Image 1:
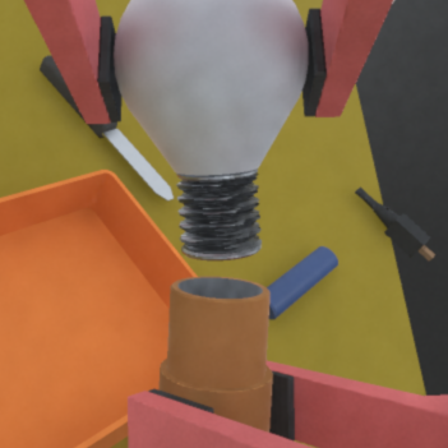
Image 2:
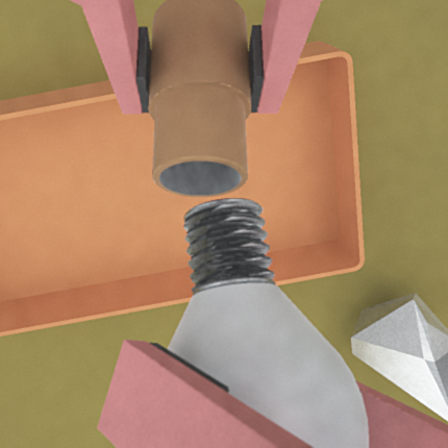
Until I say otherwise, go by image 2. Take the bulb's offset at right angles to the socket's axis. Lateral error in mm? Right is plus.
4.7 mm
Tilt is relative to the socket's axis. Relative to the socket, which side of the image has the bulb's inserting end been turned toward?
Left
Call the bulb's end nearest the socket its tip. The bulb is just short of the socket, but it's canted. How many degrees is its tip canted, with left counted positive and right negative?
+7°
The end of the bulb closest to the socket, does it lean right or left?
It leans left.
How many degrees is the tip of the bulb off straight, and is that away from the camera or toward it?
2°, toward the camera
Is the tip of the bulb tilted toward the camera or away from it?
toward
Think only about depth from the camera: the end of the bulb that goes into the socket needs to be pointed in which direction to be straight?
Away from the camera
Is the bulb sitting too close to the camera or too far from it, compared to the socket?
Too close
